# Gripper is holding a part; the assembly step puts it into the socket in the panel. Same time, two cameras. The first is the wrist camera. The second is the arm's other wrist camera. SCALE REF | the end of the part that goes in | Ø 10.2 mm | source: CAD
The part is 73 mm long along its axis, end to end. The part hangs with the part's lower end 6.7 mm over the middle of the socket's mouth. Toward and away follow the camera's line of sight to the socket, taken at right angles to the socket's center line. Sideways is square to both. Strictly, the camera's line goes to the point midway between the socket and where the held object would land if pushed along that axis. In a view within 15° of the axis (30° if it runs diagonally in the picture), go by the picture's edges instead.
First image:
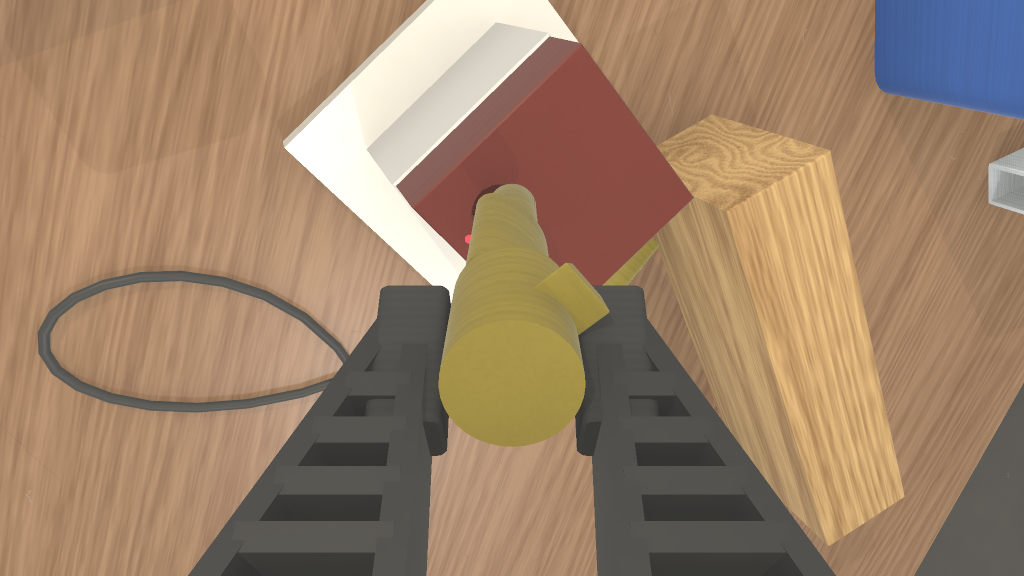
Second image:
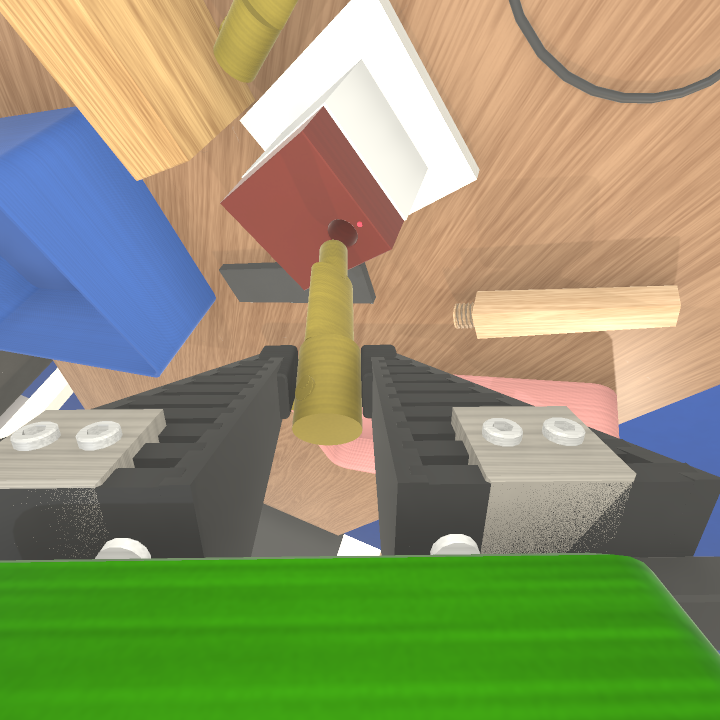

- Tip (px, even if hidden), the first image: (511,206)
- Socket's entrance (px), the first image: (497,210)
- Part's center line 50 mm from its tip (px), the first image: (511,307)
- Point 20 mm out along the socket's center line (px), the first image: (528,239)
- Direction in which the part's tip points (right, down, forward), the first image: [0.00, -0.41, 0.91]
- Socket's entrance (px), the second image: (342,233)
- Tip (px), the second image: (333,250)
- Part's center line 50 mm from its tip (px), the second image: (329,360)
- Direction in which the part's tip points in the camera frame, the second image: [-0.01, -0.81, 0.59]
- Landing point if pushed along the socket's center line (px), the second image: (339,239)
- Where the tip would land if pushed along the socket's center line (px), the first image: (502,197)
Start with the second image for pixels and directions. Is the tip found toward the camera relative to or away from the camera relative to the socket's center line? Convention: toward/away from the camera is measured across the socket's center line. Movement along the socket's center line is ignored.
Away
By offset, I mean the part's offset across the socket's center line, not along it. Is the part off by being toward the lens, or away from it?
Away from the lens, 3.0 mm.
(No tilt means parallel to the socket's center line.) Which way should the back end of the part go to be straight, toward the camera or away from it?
Away from the camera, by 9°.
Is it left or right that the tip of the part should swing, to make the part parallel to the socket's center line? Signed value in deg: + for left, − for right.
-17
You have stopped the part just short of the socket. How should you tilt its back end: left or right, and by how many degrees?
Left, 17°
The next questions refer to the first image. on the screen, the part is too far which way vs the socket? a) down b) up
b
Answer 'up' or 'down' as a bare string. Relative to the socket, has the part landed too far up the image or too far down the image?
up
